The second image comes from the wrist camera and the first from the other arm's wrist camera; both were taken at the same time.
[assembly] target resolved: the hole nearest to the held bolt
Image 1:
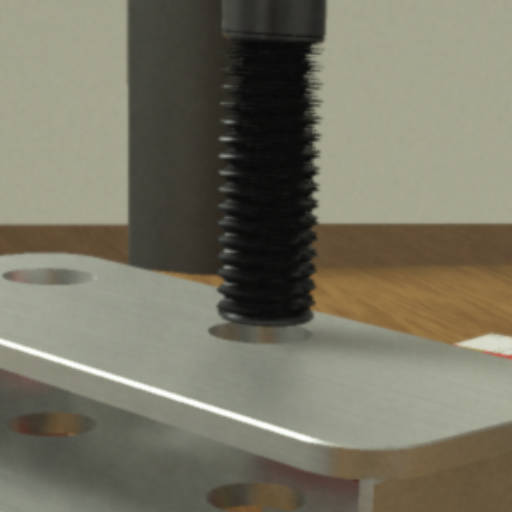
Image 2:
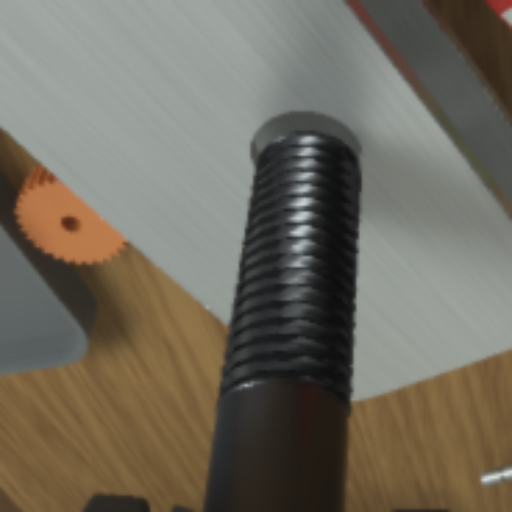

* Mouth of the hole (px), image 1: (260, 332)
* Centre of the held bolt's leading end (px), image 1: (265, 317)
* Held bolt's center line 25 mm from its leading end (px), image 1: (269, 189)
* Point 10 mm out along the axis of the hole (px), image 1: (261, 282)
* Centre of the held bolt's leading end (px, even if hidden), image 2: (309, 169)
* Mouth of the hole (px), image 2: (306, 155)
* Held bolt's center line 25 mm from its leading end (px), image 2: (298, 270)
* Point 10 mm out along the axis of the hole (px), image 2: (301, 192)
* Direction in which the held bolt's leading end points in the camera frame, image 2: [0.01, -0.71, 0.70]
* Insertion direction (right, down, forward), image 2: [0.02, -0.72, 0.70]
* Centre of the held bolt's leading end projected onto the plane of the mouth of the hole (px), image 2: (310, 157)
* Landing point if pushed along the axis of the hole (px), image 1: (265, 333)
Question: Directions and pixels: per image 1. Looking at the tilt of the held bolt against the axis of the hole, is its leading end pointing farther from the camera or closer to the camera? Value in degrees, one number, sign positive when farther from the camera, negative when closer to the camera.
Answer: 0
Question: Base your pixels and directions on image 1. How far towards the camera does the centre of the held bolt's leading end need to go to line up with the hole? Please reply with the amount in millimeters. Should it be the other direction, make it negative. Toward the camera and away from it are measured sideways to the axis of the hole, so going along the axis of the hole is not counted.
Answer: -0.4
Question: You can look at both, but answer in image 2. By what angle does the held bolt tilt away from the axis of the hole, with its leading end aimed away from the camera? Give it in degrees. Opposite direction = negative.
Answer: 0
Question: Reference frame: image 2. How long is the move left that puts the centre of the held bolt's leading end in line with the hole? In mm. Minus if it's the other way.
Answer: 0.9
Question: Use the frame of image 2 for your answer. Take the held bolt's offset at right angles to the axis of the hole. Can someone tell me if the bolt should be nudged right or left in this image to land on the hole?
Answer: It should be nudged left.
